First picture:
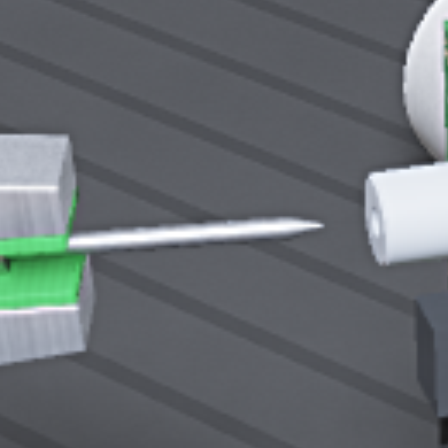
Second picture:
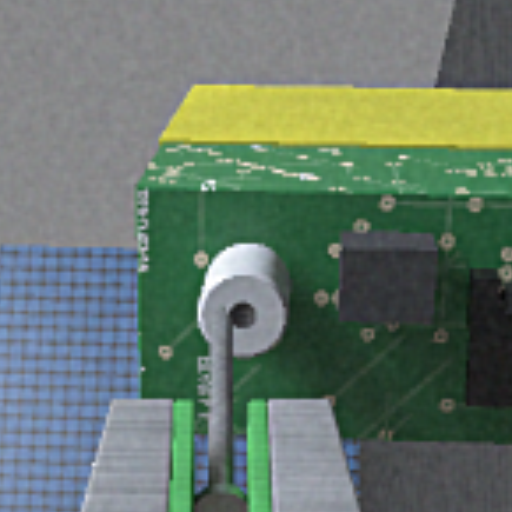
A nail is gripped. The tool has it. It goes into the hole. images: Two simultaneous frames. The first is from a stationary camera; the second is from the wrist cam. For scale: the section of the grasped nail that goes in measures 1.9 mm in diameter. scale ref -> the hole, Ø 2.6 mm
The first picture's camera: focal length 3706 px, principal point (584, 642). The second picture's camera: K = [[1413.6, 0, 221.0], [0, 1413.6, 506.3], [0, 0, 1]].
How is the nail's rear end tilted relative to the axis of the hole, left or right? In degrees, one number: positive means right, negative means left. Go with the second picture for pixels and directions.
7
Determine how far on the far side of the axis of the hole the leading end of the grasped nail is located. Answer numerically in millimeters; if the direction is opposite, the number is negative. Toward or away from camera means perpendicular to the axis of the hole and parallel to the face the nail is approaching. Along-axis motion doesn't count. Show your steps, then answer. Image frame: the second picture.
The second picture: tip at (221, 304), hole at (242, 315)
The first picture: tip at (321, 225), hole at (375, 221)
Let g be the gap along the axis, d the offset away from the second picture's camera, and s the offset to the right in the second picture
s ≈ -2.1 mm
In the second picture it looks -0.6 mm out along the axis: 0.28 g + 0.96 d + 0.03 s = -0.6
In the first picture it looks 4.6 mm out along the axis: 0.98 g + 0.16 d + 0.13 s = 4.6
Solving: g = 5.3 mm, d = -2.1 mm
So: -2.1
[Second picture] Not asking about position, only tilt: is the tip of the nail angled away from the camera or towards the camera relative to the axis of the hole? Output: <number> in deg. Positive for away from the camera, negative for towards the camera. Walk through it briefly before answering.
If it were straight, the nail would be seen about 16° from end-on
It's seen about 31° from end-on
Its rear end leans 31 - 16 = 15° away from the camera, so its tip points towards the camera
So: -15
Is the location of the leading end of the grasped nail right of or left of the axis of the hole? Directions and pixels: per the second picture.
left
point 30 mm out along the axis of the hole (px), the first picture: (38, 269)
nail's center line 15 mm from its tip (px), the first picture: (151, 238)
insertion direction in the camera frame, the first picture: [0.96, -0.17, 0.24]
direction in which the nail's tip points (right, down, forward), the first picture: [1.00, -0.07, -0.02]
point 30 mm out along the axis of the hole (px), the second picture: (221, 431)
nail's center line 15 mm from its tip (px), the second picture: (221, 404)
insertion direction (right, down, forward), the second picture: [0.06, -0.40, 0.91]
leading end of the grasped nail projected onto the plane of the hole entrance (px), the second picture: (225, 288)
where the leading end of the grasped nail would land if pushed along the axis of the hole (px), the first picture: (381, 216)
